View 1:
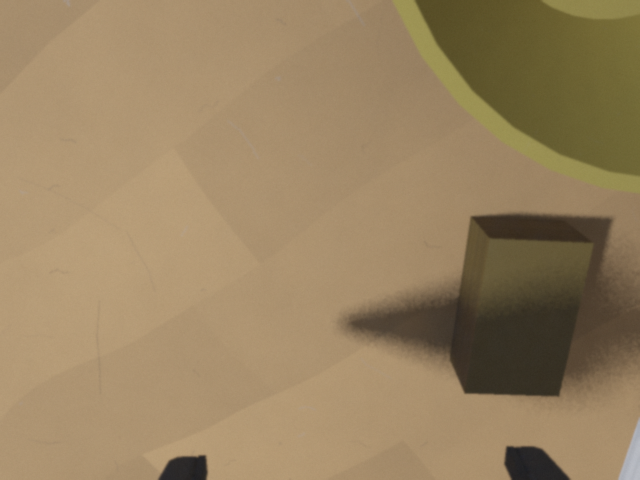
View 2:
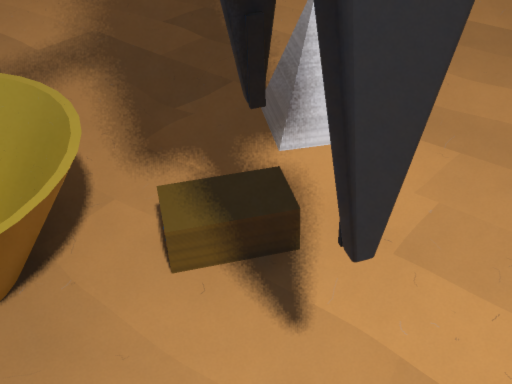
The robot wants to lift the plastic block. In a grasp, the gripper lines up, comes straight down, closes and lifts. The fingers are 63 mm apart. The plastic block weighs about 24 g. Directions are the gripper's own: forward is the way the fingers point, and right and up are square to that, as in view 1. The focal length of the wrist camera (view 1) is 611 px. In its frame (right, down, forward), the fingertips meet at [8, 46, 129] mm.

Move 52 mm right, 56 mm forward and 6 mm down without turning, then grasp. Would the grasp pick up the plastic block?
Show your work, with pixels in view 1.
Open fingertips: [407, 346] and [613, 341]
Their height above the table: 8 mm
Way in: clear.
The fingers overlap it by 12 mm from their tips.
Width at the pads: 27 mm
Once gripped, the pads press on it head-on.
Weight: about 24 g
Center of mass: [514, 306], 14 mm horizontally from the middle of where it's gripped
The pads can hold that.
Answer: Yes
